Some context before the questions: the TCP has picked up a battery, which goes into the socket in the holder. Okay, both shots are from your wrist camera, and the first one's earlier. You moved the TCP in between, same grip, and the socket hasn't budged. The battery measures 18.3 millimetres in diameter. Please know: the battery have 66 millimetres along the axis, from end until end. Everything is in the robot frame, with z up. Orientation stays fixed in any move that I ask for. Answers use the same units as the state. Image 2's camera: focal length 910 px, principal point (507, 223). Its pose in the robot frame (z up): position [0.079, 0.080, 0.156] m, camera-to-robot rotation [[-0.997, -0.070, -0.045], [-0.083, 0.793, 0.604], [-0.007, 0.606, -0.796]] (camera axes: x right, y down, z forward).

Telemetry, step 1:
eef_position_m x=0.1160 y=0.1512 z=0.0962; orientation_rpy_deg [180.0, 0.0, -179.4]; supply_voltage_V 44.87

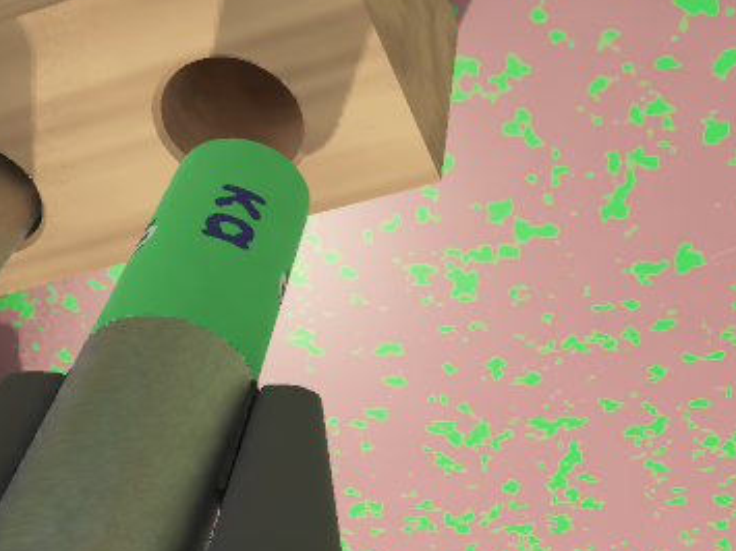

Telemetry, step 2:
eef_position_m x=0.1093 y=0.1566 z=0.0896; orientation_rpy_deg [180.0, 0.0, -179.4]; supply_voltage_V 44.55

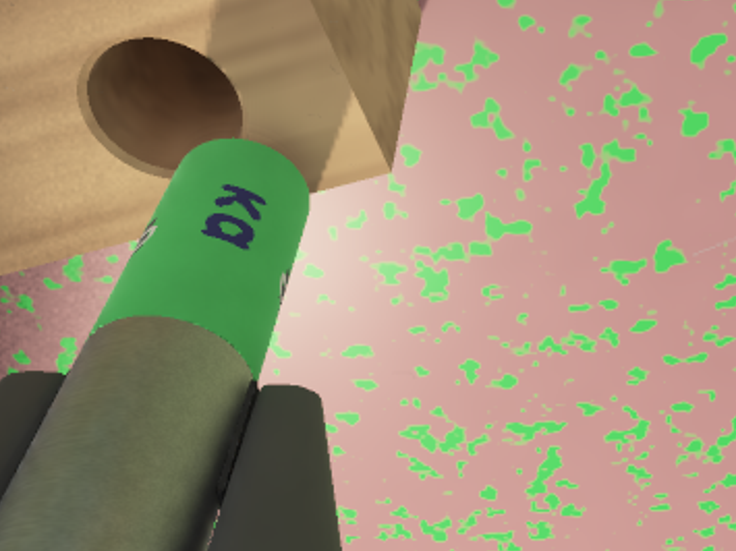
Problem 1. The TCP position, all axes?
x=0.1093 y=0.1566 z=0.0896
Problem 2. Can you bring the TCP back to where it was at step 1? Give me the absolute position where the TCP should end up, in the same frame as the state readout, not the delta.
x=0.1160 y=0.1512 z=0.0962
